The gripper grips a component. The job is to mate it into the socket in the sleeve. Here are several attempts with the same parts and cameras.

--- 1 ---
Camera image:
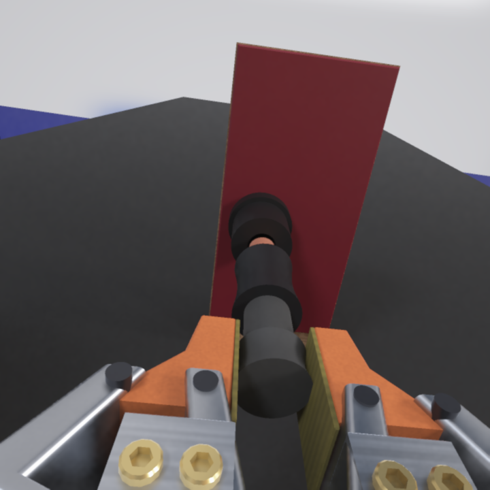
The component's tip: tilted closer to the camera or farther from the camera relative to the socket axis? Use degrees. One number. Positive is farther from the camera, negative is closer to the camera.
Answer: 0
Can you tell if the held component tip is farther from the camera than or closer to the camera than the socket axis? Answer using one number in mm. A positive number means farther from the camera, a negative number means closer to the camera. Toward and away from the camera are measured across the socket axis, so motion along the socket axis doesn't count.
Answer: 0.0
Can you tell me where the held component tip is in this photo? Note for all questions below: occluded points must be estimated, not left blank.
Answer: (261, 246)

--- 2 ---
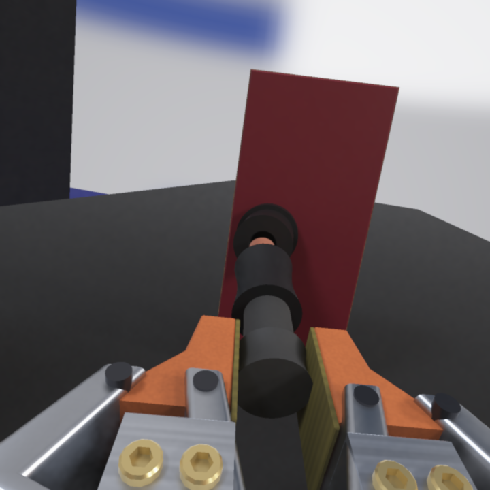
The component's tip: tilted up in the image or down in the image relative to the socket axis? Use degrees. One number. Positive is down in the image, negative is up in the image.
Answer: -13
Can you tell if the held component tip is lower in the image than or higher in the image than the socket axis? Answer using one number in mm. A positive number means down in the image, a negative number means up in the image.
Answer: 0.0
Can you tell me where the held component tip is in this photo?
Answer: (261, 246)

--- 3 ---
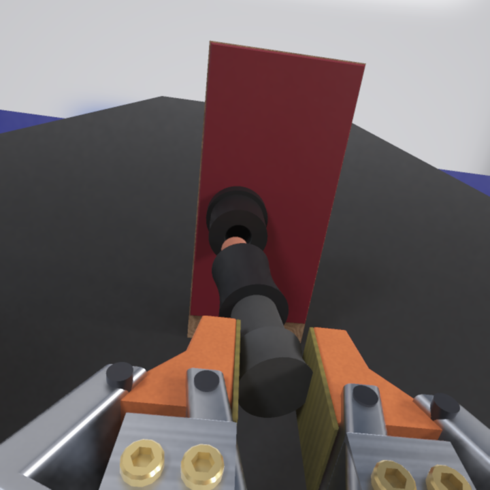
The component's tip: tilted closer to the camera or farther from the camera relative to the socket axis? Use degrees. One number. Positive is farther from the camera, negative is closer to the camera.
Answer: 0
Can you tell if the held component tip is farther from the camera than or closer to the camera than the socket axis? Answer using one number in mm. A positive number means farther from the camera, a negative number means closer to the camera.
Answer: 0.3
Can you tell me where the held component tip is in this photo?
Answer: (233, 246)

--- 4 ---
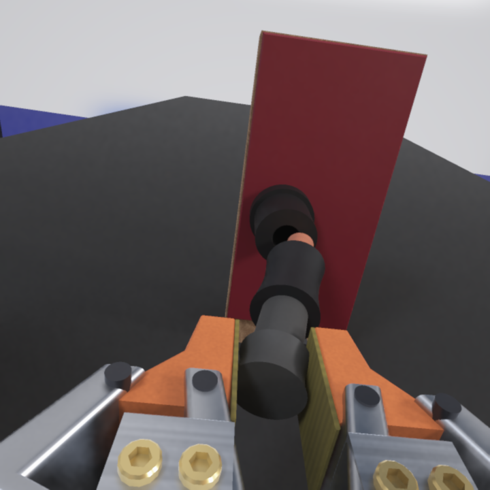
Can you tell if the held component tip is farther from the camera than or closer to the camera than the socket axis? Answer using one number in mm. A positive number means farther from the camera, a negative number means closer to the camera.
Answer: 2.5
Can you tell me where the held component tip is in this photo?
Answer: (300, 242)

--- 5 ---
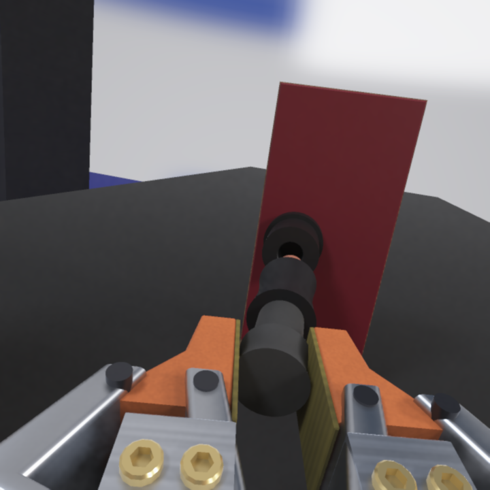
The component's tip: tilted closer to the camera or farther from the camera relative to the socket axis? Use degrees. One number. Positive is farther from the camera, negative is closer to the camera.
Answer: -3
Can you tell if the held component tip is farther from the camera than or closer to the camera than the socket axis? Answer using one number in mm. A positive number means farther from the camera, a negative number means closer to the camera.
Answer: 1.4
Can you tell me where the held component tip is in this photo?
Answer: (290, 265)

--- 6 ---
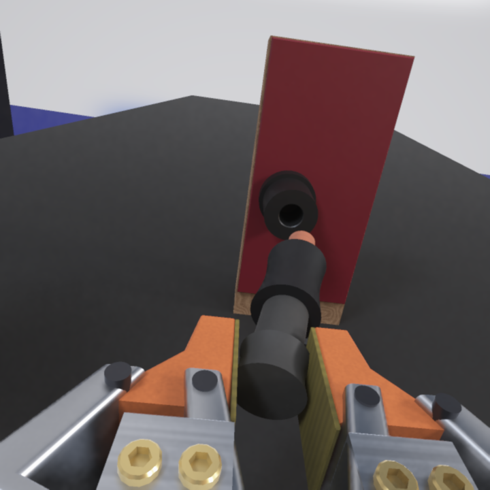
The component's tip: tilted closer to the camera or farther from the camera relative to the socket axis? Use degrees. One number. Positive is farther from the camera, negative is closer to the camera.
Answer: 0
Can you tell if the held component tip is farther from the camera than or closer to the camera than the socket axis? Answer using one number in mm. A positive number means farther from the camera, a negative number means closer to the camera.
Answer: 0.7
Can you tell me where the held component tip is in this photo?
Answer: (302, 239)

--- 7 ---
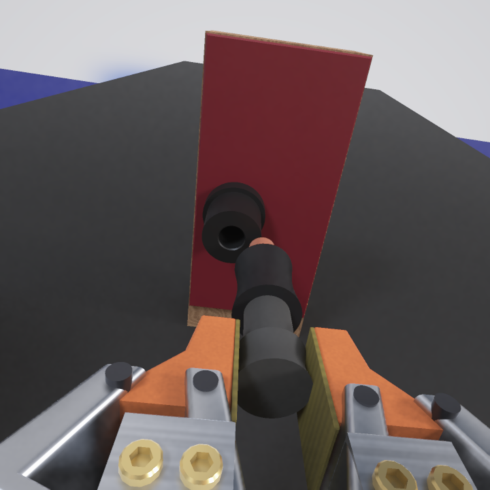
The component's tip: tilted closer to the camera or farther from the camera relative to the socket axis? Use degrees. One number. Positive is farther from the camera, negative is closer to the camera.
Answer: 5
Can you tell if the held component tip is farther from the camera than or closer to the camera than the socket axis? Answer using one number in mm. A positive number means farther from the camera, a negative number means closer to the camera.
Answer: 0.6
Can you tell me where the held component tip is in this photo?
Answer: (261, 246)

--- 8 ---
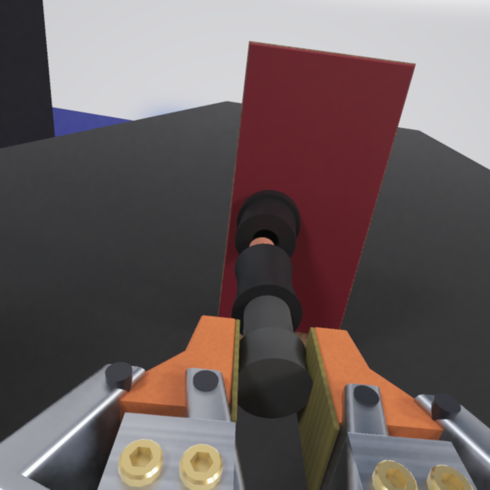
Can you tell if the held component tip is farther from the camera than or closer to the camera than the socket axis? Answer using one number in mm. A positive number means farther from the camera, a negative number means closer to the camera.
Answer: 1.2
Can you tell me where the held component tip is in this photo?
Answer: (261, 246)
